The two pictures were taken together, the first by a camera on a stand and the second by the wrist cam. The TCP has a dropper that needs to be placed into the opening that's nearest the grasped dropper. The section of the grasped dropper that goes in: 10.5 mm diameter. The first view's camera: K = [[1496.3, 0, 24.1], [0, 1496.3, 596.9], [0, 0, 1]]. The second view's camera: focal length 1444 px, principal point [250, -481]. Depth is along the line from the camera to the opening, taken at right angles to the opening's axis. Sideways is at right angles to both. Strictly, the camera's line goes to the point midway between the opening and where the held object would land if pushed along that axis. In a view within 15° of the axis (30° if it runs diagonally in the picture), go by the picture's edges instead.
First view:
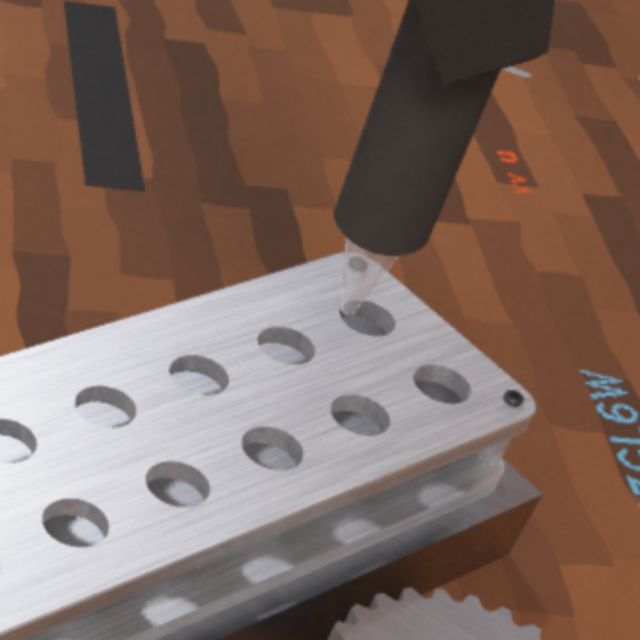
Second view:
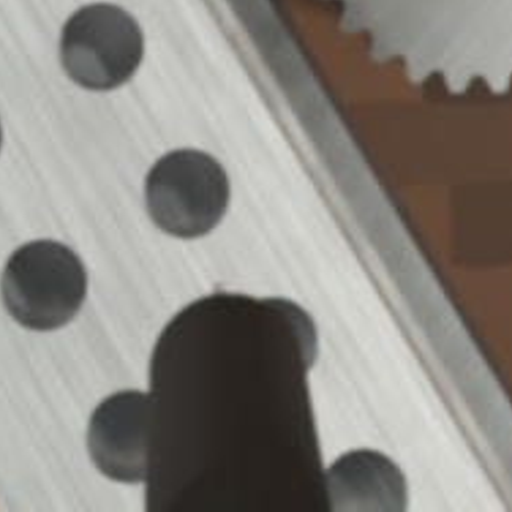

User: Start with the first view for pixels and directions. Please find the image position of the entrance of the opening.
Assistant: [272, 448]
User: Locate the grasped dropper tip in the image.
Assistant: [347, 311]
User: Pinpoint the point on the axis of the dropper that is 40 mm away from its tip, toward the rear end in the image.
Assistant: [429, 100]
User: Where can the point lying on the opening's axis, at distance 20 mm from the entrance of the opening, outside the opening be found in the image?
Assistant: [303, 365]
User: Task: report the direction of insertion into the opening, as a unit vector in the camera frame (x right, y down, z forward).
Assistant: [-0.15, 0.66, 0.74]
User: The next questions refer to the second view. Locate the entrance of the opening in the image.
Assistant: [186, 193]
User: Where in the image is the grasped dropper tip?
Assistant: [220, 292]
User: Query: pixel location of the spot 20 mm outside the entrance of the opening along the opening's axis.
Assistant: [179, 252]
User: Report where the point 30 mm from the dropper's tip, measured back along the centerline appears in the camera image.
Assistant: [231, 440]
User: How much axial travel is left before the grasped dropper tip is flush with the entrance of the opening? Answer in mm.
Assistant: 36.2 mm
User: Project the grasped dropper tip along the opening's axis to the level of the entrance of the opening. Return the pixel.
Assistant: [226, 177]
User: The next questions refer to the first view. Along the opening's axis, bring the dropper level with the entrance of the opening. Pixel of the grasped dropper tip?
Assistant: [287, 468]
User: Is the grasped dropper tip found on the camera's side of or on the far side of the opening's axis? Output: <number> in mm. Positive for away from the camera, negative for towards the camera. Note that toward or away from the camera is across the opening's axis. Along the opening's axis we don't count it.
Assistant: -4.2
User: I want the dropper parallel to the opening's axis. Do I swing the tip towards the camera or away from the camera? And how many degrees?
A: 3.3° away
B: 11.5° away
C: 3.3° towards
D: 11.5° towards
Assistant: C
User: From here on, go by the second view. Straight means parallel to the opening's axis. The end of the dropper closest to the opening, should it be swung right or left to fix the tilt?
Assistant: It should be swung right.
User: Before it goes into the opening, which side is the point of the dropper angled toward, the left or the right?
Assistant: It's angled toward the left.
